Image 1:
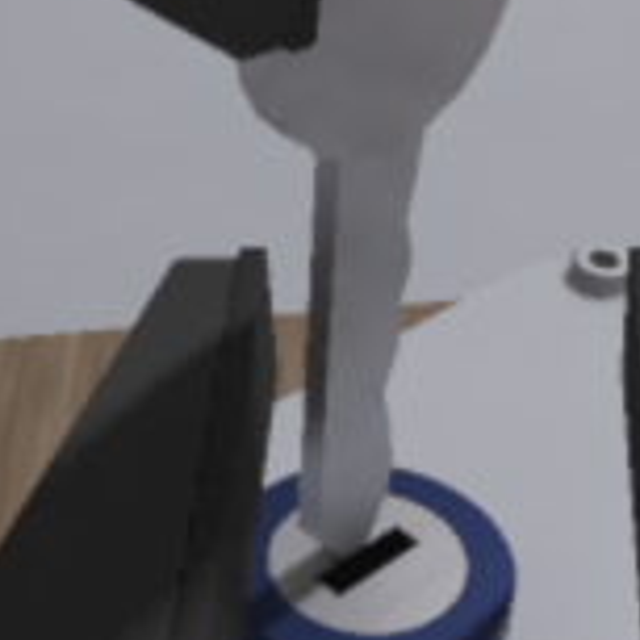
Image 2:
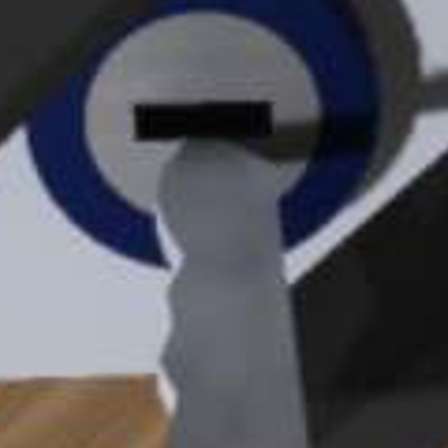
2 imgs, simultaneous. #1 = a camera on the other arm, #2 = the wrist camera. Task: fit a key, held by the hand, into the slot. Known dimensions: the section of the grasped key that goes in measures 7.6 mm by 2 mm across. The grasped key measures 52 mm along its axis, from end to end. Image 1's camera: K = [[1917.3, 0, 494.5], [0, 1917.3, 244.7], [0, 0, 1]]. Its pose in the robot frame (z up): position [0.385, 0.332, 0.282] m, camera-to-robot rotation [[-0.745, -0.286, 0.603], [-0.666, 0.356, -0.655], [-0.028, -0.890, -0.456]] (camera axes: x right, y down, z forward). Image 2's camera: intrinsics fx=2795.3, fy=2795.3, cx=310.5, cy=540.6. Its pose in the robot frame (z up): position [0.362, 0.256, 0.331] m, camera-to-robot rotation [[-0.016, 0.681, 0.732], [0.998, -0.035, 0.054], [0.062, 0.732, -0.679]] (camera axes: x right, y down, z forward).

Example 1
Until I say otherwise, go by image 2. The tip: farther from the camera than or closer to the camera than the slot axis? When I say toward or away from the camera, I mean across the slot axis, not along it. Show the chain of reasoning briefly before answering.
Image 2: tip at (204, 155), slot at (203, 120)
Image 1: tip at (346, 541), slot at (368, 560)
Let g be the gap along the axis, d the offset away from image 2's camera, and s the offset to the right in image 2
s ≈ -0.1 mm
In image 2 it looks 2.0 mm out along the axis: 0.45 g + 0.89 d = 2.0
In image 1 it looks 1.1 mm out along the axis: 0.71 g + 0.43 d - 0.55 s = 1.1
Solving: g = 0.2 mm, d = 2.2 mm
Final answer: farther
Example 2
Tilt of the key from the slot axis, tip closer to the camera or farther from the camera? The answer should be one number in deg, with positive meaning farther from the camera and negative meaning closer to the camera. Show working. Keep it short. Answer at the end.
If it were straight, the key would be seen about 28° from end-on
It's seen about 30° from end-on
Its back end leans 30 - 28 = 2° farther from the camera, so its tip points closer to the camera
Final answer: -2
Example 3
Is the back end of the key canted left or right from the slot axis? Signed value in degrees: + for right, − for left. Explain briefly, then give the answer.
Tip at (204, 155)
20 mm back along its center line: (221, 344)
If it were straight, that would be at (217, 333)
The difference has a component of 3.2 px right
At about 19.06 px/mm, that's 3.2 / 19.06 = 0.2 mm
Its back end leans asin(0.2 / 20) = 1° that way, so its tip points left
Final answer: 1
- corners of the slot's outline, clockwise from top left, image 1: (313, 578), (396, 524), (421, 543), (338, 598)
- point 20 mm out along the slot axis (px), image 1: (395, 331)
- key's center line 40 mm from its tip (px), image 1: (380, 28)
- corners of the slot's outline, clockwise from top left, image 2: (132, 103), (272, 99), (272, 137), (134, 141)
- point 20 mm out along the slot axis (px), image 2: (215, 295)
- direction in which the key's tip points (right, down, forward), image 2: [-0.07, -0.60, 0.79]
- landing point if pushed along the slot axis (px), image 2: (204, 153)
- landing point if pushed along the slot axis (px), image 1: (345, 544)
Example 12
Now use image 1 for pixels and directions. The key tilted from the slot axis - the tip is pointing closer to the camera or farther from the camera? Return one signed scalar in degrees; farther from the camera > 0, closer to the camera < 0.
-1
